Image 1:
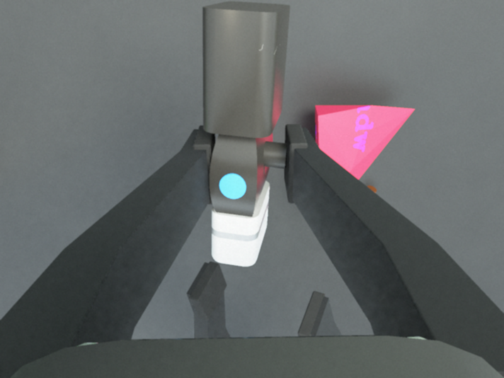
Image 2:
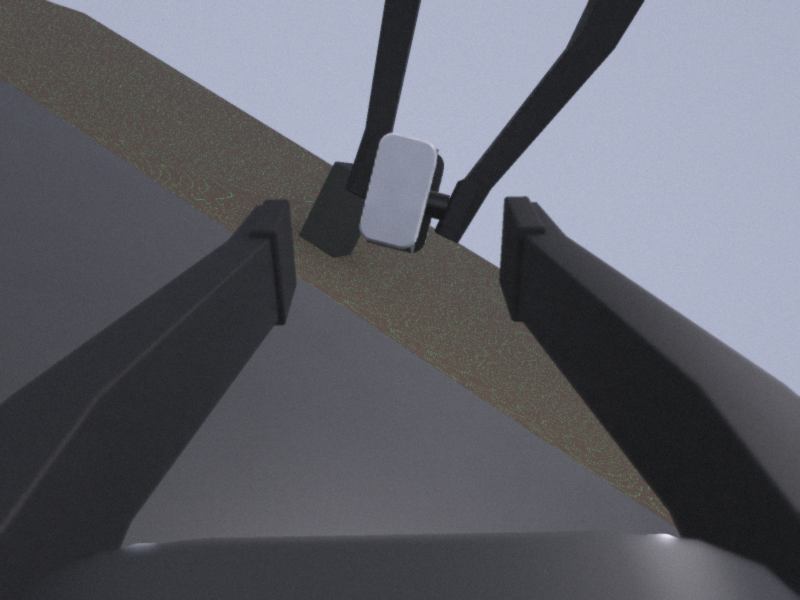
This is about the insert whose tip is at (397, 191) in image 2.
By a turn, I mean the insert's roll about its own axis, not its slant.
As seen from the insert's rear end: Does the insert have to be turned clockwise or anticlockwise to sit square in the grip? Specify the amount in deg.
11.1° anticlockwise

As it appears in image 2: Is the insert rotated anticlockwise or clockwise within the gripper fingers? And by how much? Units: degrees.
11.1° anticlockwise
